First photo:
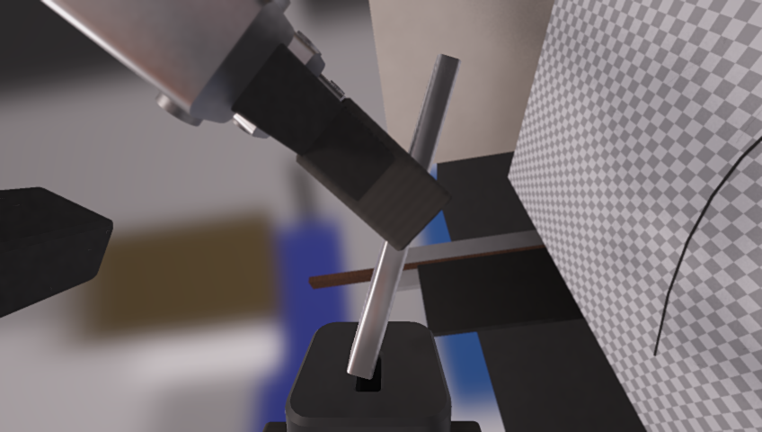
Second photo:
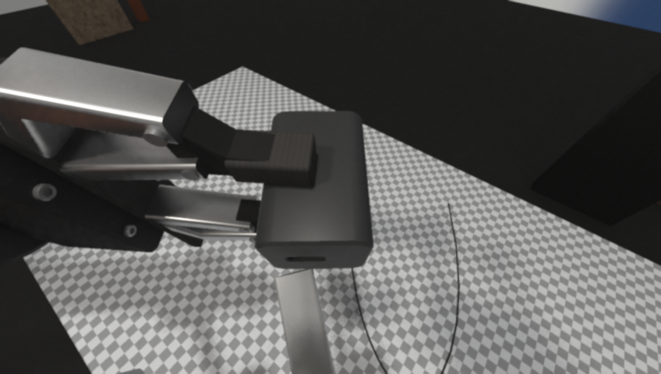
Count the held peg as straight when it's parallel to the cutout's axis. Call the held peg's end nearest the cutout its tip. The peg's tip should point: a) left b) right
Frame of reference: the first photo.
b
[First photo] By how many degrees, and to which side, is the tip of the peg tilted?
17° to the left
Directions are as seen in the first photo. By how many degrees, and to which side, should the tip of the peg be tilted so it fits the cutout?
17° to the right
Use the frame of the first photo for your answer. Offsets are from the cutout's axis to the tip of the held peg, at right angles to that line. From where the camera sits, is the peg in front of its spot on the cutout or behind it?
in front
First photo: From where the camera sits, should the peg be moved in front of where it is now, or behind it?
behind
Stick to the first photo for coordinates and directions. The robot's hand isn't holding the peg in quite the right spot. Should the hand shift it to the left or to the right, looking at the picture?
It should shift it to the right.
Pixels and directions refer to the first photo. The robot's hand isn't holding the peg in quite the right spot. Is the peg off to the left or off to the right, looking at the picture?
It's off to the left.
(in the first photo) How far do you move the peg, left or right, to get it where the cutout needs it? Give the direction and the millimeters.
1.8 mm right
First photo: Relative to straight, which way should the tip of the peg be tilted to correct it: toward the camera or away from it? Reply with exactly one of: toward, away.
away
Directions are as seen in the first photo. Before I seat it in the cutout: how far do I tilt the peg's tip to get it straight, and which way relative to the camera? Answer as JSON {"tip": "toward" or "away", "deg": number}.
{"tip": "away", "deg": 12}
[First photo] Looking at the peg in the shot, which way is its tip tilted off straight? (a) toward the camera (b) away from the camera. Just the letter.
a
